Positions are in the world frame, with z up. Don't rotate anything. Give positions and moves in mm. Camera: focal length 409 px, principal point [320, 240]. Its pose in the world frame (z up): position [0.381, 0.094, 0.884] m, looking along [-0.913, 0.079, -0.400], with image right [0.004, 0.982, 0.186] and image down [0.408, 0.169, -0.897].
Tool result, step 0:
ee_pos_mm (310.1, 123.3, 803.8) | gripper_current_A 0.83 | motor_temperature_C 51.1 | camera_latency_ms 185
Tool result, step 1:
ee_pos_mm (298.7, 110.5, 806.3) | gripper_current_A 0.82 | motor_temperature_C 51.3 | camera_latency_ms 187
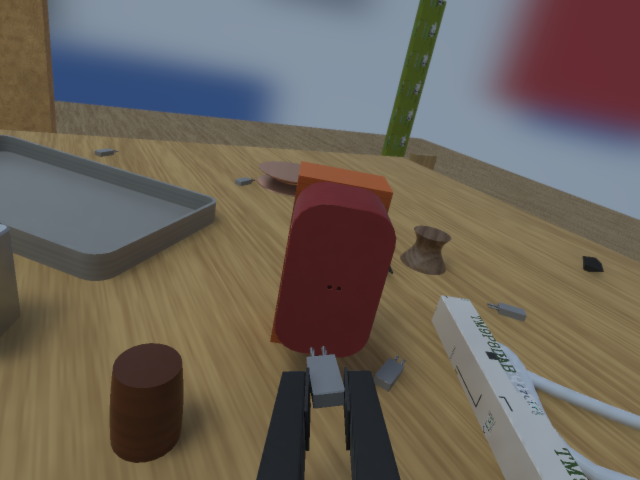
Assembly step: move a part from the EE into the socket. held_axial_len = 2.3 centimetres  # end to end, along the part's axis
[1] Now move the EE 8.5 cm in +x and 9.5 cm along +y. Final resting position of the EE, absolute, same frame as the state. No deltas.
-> (383.7, 205.5, 806.3)
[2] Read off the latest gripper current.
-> 0.82 A
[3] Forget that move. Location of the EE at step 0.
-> (310.1, 123.3, 803.8)
